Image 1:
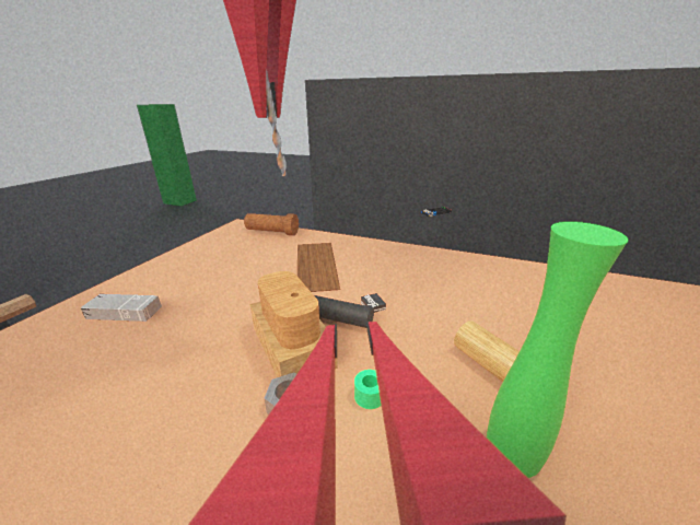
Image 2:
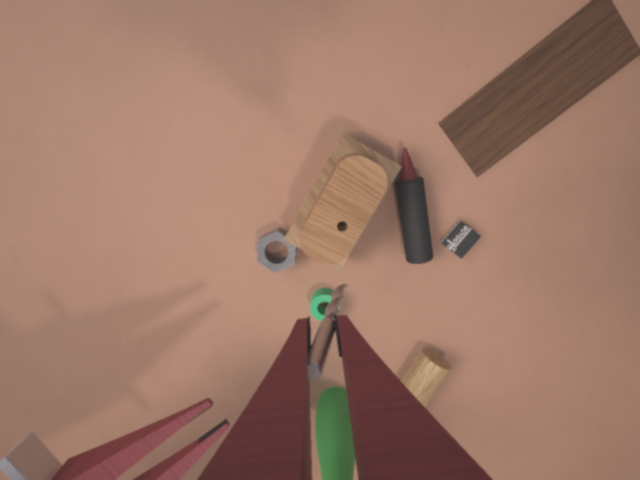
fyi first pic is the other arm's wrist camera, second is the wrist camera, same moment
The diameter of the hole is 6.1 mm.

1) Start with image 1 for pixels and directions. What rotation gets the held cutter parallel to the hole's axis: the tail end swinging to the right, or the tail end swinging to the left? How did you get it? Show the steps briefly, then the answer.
Leading end at (284, 174)
30 mm back along its center line: (272, 119)
If it were straight, that would be at (278, 118)
The difference has a component of 6.3 px to the left
At about 1.91 px/mm, that's 6.3 / 1.91 = 3.3 mm
Its tail end leans asin(3.3 / 30) = 6° that way, so its leading end points to the right
Answer: Right

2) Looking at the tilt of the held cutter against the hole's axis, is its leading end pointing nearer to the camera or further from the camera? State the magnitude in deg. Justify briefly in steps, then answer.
If it were straight, the held cutter would be seen about 79° from end-on
It's seen about 73° from end-on
Its tail end leans 79 - 73 = 6° nearer to the camera, so its leading end points further from the camera
Answer: Further, 6°

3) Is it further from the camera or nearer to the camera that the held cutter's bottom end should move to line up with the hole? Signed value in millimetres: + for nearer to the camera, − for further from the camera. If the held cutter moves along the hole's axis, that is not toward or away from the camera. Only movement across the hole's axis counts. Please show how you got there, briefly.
Image 1: leading end at (284, 174), hole at (294, 294)
Image 2: leading end at (341, 287), hole at (342, 226)
Let g be the gap along the axis, d the offset away from image 1's camera, and s the offset to the right in image 1
s ≈ 0.8 mm
In image 1 it looks 69.5 mm out along the axis: 0.85 g + 0.53 d = 69.5
In image 2 it looks -3.0 mm across the axis (right is positive): 0.81 d + 0.58 s = -3.0
Solving: g = 84.4 mm, d = -4.3 mm
Answer: -4.3

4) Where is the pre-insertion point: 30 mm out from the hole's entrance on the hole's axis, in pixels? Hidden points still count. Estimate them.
(291, 256)

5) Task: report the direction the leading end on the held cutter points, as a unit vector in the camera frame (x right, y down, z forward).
[0.10, 0.83, 0.56]

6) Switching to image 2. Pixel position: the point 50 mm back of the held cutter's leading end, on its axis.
(317, 357)

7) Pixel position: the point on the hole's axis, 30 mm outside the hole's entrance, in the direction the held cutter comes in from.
(344, 239)

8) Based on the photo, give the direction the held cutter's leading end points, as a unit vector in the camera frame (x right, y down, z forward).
[0.18, -0.24, 0.95]

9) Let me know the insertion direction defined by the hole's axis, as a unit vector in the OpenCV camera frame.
[0.02, -0.25, 0.97]

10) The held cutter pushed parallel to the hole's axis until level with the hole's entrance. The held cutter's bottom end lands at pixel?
(337, 232)

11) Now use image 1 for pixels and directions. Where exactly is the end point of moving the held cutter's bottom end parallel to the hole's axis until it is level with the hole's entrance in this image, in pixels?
(296, 297)

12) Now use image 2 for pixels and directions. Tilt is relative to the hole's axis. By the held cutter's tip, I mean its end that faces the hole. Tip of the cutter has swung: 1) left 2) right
2

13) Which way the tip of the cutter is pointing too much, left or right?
It points too much to the right.

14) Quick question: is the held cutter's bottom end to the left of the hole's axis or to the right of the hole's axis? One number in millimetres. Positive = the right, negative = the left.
-2.6
